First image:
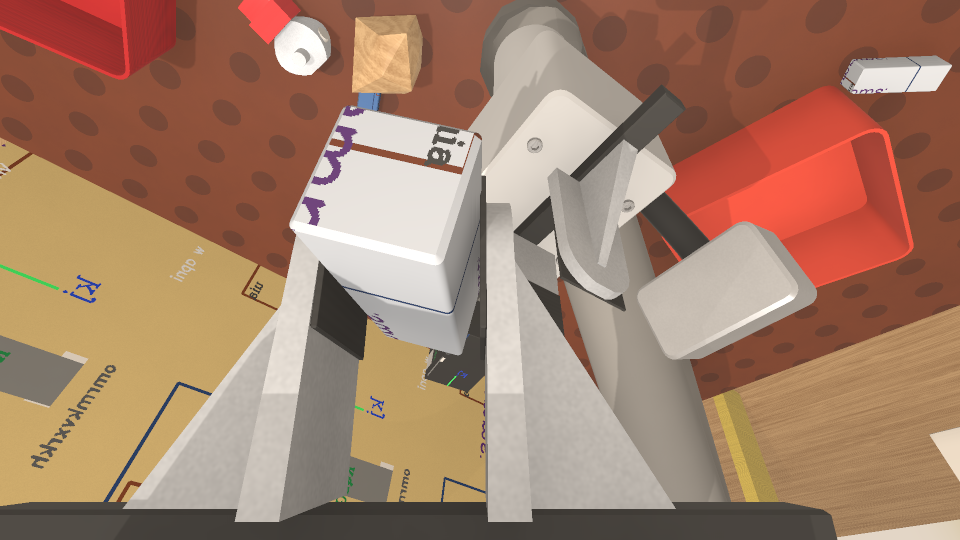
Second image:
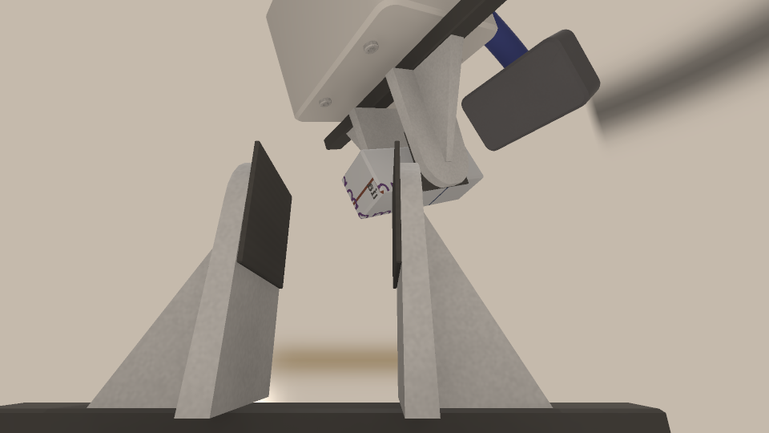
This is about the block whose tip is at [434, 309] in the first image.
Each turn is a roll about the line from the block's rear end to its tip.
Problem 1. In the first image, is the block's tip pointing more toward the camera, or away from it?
Away
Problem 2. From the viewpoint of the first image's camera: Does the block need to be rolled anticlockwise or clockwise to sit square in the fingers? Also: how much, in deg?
14.8 degrees anticlockwise
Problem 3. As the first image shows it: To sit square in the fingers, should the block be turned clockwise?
No
